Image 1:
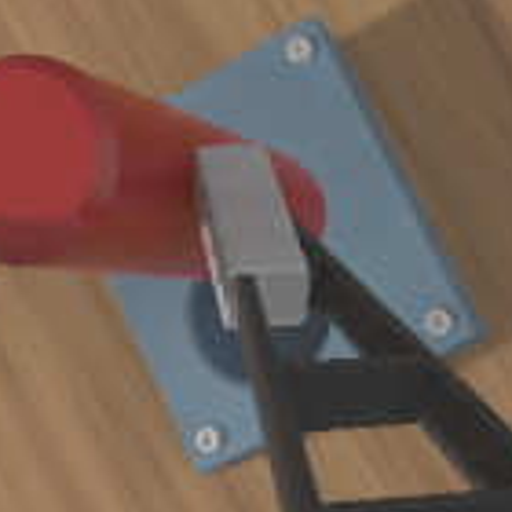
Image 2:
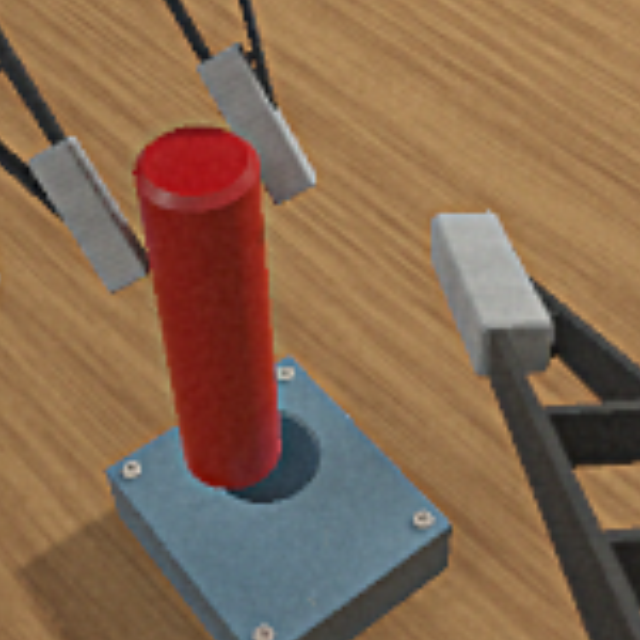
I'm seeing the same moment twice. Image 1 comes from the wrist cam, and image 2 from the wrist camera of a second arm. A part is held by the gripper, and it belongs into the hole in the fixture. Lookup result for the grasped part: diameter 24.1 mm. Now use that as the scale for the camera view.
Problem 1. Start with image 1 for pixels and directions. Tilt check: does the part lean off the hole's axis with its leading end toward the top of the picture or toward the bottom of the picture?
up

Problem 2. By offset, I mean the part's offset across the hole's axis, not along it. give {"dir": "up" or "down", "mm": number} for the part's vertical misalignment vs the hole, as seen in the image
{"dir": "up", "mm": 17.3}

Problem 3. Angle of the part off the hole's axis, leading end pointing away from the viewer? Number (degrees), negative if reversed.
0

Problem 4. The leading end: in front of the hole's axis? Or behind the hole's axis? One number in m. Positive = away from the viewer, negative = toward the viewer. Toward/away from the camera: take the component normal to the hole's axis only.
-0.0045

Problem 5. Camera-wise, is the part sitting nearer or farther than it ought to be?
nearer
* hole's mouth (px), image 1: (259, 311)
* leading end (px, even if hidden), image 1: (263, 217)
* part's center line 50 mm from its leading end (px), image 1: (163, 193)
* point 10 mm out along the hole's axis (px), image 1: (245, 309)
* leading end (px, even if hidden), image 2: (232, 452)
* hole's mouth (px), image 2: (264, 455)
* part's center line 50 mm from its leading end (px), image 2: (216, 321)
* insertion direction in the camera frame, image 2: [-0.01, 0.64, 0.77]
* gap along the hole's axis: 0.0279 m
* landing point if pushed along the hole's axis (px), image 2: (241, 510)
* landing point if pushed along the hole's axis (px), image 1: (301, 231)
